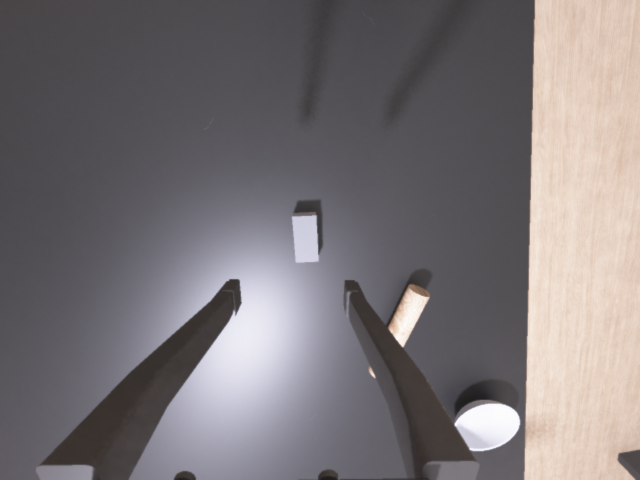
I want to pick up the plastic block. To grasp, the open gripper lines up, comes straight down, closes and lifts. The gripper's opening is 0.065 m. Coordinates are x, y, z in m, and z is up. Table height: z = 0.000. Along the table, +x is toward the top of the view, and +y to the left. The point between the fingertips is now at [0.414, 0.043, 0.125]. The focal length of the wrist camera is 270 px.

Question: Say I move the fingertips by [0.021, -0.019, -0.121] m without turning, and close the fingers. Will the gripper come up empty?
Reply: No.

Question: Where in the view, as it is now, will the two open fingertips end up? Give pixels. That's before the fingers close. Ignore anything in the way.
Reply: [287, 212] and [350, 212]

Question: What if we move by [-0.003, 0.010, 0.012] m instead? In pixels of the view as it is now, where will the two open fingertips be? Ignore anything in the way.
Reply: [219, 306] and [328, 307]

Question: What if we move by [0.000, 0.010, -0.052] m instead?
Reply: [245, 258] and [325, 259]

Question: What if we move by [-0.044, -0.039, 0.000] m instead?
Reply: [303, 346] and [397, 346]

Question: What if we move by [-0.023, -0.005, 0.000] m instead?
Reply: [252, 322] and [350, 322]
